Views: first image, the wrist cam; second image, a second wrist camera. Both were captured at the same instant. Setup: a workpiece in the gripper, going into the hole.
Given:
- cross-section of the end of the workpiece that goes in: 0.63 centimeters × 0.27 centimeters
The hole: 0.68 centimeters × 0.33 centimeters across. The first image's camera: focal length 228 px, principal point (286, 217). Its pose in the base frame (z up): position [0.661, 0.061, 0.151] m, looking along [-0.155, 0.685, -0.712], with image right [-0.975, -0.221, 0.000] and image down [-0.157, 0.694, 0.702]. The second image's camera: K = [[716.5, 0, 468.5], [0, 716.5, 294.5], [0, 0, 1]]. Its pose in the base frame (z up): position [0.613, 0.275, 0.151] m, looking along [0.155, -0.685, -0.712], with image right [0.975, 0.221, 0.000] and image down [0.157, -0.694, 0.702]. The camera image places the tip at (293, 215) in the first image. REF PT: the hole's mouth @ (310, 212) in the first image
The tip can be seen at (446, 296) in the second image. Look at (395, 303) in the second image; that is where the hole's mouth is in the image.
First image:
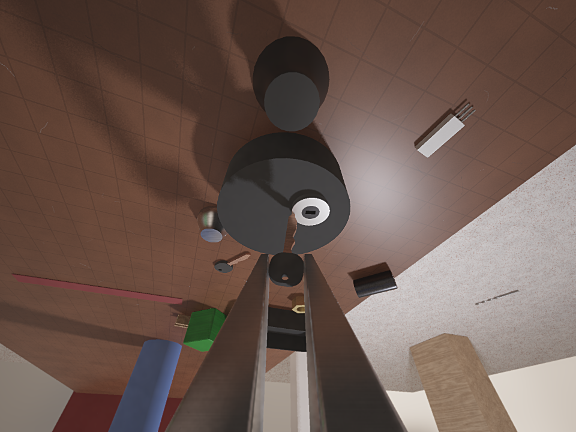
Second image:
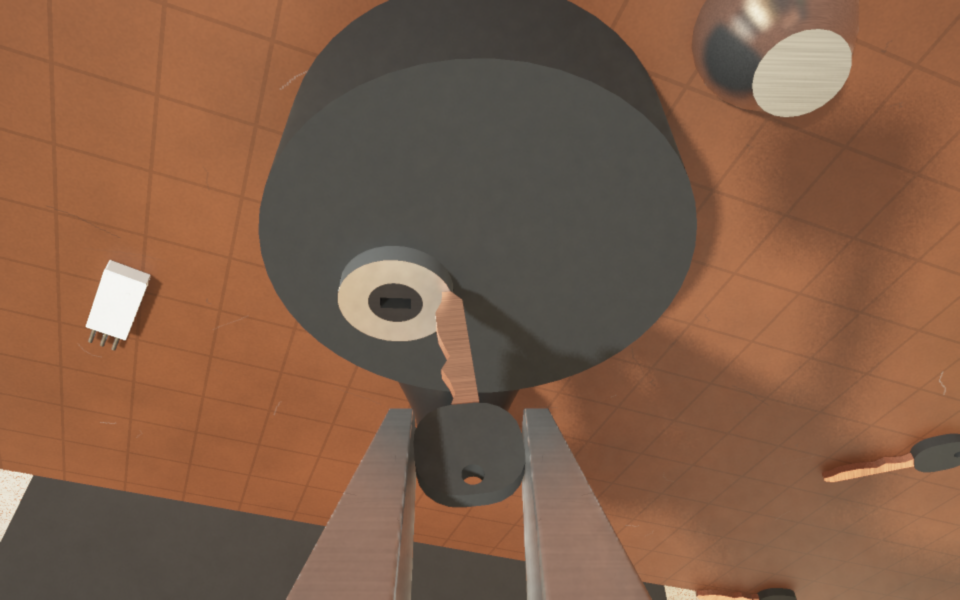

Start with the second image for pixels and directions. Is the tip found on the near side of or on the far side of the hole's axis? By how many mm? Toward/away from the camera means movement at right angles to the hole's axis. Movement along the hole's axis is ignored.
near side, 3 mm
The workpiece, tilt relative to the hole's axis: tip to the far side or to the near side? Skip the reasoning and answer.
far side
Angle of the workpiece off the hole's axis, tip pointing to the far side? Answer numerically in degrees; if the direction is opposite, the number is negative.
3
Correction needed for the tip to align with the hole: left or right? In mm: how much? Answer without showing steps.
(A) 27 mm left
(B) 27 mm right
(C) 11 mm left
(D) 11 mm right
C
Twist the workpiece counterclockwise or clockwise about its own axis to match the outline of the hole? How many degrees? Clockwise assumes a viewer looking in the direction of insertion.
clockwise, 3 degrees
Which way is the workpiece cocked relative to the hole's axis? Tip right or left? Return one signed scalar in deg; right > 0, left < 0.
-7
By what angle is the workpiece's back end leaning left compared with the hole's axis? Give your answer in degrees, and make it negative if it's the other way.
-7
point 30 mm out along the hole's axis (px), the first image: (314, 247)
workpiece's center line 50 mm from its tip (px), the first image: (284, 282)
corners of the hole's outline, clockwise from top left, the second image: (379, 297), (410, 298), (410, 308), (380, 307)
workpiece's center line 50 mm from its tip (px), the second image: (474, 494)
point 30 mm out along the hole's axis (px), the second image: (384, 413)
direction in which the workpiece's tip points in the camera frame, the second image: [-0.12, -0.67, 0.74]
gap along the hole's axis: 0 mm
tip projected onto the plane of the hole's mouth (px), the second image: (446, 295)
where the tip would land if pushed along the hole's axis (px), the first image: (293, 215)
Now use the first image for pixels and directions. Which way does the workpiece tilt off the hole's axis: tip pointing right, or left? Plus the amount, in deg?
right, 7 degrees
